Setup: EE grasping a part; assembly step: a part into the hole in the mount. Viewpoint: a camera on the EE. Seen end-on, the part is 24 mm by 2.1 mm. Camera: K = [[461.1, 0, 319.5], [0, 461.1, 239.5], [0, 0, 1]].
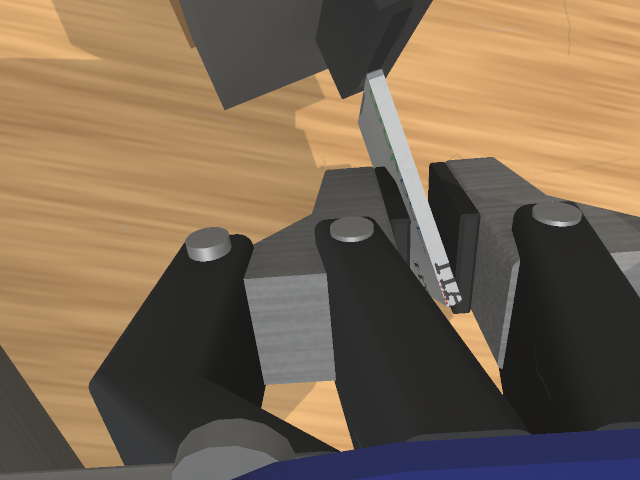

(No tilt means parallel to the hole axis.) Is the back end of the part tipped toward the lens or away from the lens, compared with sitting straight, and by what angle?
Toward the lens, 2°

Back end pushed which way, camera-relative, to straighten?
Away from the camera.

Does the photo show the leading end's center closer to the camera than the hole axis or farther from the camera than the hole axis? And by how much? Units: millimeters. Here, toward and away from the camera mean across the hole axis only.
2 mm closer

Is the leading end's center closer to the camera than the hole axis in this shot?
Yes

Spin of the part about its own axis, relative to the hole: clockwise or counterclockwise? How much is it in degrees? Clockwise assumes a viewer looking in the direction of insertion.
8° counterclockwise

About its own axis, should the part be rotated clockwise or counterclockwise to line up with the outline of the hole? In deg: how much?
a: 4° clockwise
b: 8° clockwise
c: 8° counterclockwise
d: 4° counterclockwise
b

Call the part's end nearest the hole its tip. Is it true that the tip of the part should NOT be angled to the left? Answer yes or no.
no

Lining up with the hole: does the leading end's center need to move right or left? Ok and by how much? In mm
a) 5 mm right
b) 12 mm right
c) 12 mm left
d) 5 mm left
a

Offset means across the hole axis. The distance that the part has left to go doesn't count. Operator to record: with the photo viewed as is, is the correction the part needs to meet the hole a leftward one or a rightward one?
Rightward
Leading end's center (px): [367, 99]
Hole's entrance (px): [381, 54]
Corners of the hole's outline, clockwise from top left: [393, 13], [414, 5], [372, 82], [358, 88]
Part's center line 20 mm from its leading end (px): [409, 221]
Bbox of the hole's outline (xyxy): [358, 5, 414, 88]
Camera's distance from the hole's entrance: 7.8 cm
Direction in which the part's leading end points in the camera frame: [-0.32, -0.95, 0.01]
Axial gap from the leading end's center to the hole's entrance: 6 mm
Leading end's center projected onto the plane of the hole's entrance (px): [352, 66]
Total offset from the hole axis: 5 mm
